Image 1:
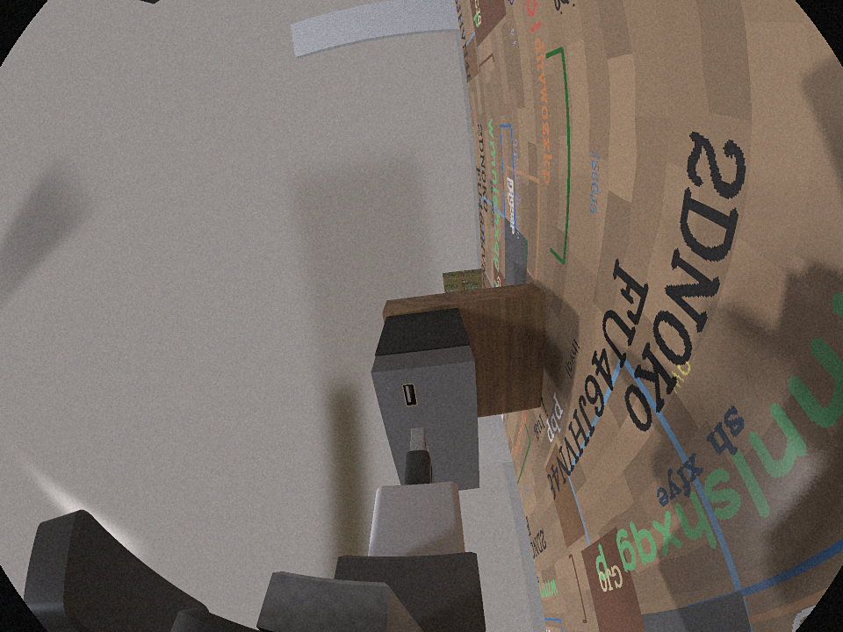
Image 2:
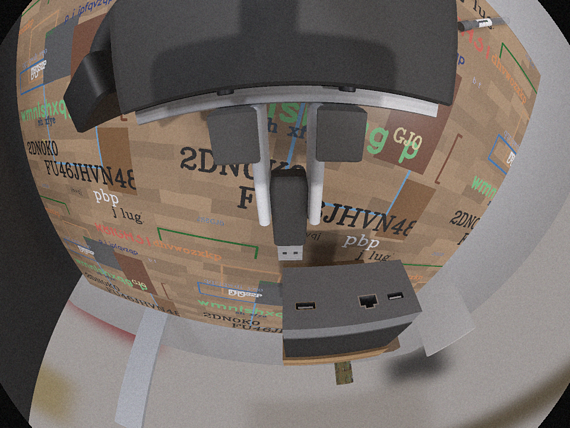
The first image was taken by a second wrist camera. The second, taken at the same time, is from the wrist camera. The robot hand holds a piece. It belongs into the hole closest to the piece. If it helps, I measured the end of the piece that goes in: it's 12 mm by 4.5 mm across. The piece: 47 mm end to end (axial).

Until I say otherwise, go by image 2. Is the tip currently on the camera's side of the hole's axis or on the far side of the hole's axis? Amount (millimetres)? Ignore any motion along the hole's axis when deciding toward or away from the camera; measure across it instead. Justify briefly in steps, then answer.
Image 2: tip at (290, 257), hole at (305, 305)
Image 1: tip at (419, 439), hole at (410, 395)
Let g be the gap along the axis, d the offset away from image 2's camera, and s the offset to the right in image 2
s ≈ -9.5 mm
In image 2 it looks 23.7 mm out along the axis: 0.46 g + 0.89 d + 0.07 s = 23.7
In image 1 it looks 16.0 mm out along the axis: 0.57 g - 0.1 d + 0.81 s = 16.0
Solving: g = 42.5 mm, d = 5.4 mm
Final answer: 5.4 mm to the far side

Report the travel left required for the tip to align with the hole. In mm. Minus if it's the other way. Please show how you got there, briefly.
Tip at (290, 257), hole at (305, 305)
Gap along the axis ≈ 42.2 mm
Pushed straight in, it lands at (291, 298)
Its miss has a component of 14.5 px left
Scale that way ≈ 1.53 px/mm
Offset = 14.5 / 1.53 = 9.5 mm
Final answer: -9.5
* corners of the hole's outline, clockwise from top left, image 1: (402, 385), (413, 383), (416, 404), (406, 405)
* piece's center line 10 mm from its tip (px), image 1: (419, 459)
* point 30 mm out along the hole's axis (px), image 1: (407, 436)
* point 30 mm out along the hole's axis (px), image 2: (307, 280)
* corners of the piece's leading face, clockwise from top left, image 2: (278, 254), (301, 253), (302, 260), (278, 260)
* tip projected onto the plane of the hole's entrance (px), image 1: (420, 378)

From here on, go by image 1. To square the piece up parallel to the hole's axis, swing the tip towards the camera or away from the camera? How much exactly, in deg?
0°
